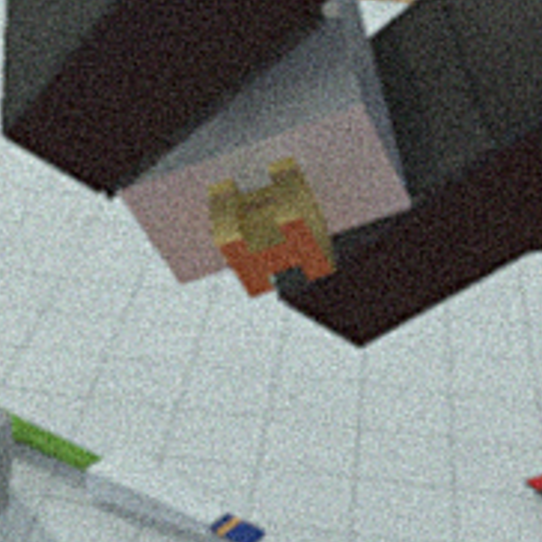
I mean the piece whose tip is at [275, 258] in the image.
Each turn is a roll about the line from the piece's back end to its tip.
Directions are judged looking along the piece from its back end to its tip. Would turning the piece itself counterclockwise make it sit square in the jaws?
No
